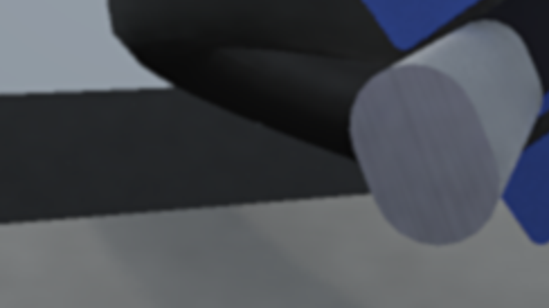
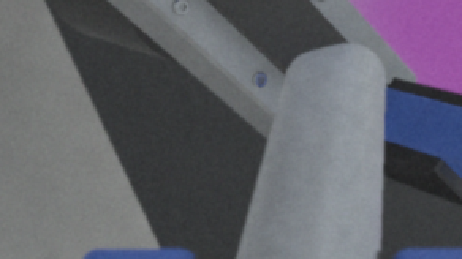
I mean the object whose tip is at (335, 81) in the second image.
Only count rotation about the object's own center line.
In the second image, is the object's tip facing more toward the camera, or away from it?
away
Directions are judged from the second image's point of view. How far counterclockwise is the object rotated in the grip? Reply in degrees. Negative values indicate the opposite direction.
14
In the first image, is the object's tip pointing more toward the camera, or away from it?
toward
